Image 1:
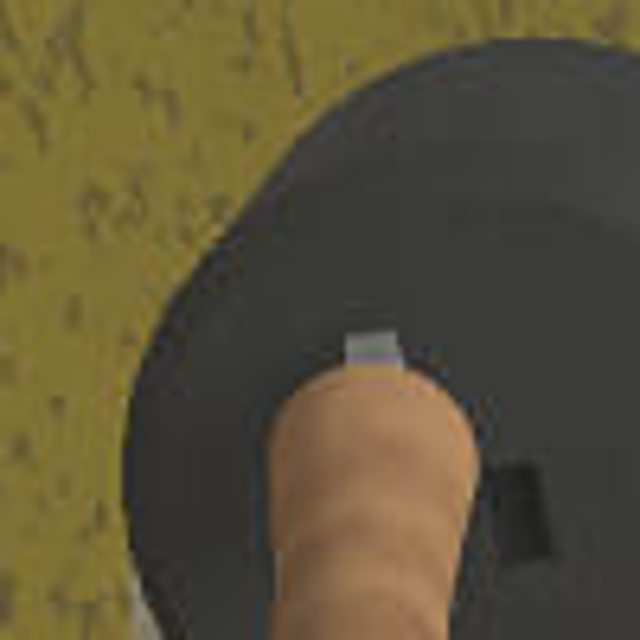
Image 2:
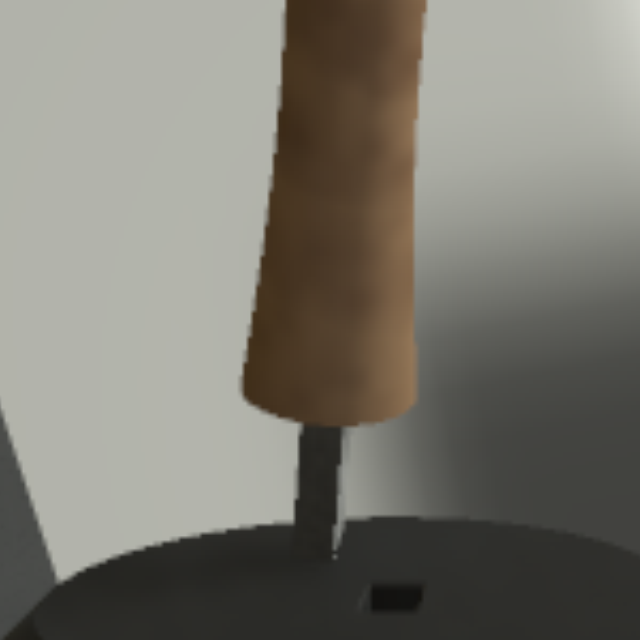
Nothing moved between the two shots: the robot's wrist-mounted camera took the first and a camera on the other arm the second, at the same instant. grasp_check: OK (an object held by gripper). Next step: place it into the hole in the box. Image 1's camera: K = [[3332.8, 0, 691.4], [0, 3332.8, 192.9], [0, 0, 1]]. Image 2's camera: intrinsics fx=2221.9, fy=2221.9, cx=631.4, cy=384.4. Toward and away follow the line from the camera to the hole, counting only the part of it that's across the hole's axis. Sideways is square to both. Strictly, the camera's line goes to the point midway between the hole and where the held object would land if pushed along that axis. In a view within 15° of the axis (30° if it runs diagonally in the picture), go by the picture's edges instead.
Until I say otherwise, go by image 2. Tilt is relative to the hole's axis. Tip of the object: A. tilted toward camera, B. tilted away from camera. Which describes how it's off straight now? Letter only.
B
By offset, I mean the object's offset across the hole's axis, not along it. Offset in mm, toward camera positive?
-9.7 mm
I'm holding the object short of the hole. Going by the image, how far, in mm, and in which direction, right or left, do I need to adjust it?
4.2 mm, right
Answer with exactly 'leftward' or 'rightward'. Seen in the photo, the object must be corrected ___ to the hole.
rightward
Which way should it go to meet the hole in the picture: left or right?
Right
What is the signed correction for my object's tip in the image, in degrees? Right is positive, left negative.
5.2°
